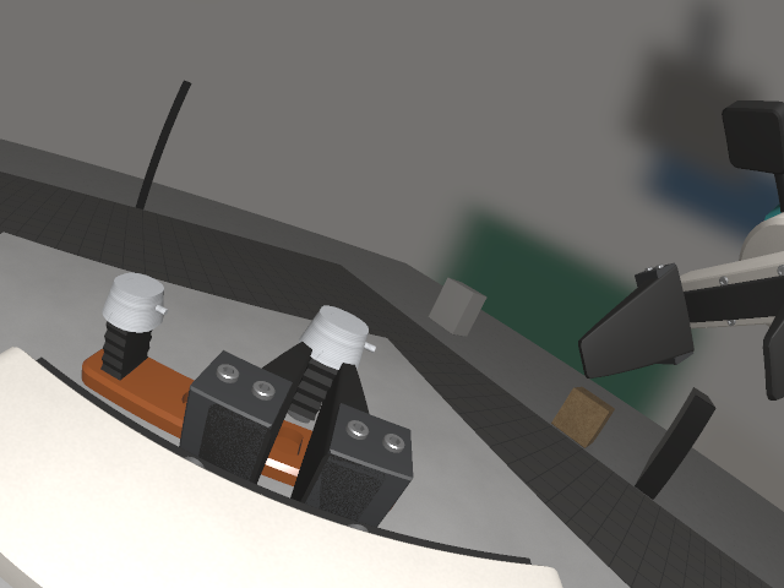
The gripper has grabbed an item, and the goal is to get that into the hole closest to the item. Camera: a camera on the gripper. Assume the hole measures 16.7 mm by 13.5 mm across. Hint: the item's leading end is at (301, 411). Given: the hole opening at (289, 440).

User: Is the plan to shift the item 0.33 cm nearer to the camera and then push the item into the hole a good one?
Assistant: No. Twist the item 3° anticlockwise, as seen from its upper end. Then make that move, and guide it straight in.
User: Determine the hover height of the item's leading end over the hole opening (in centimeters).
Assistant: 1.31
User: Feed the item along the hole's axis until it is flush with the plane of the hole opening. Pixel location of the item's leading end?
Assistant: (291, 436)
